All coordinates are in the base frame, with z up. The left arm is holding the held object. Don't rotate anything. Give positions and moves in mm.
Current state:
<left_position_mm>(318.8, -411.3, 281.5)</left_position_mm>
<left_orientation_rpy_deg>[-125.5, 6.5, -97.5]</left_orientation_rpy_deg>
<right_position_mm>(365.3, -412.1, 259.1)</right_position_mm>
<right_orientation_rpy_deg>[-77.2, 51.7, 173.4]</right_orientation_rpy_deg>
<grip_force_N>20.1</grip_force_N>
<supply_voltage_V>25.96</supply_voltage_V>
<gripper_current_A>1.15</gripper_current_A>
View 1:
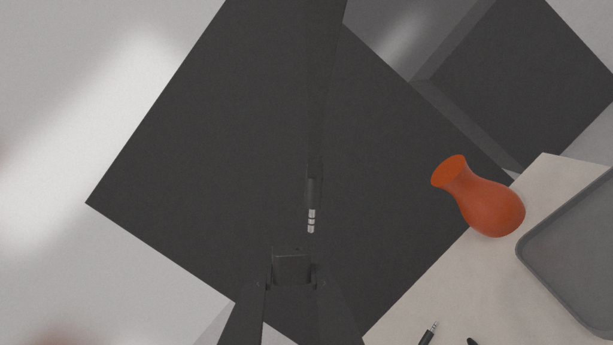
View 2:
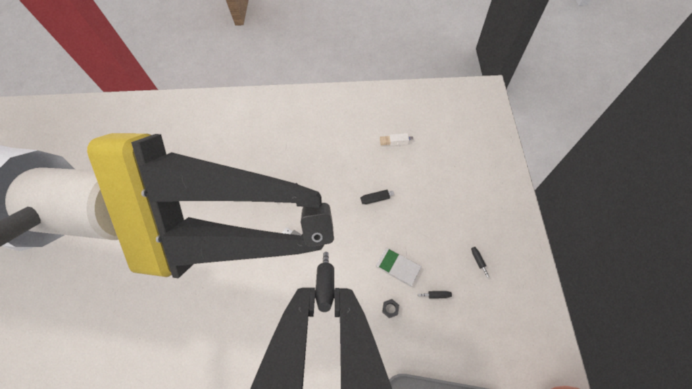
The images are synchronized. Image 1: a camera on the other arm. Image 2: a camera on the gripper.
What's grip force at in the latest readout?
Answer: 20.1 N
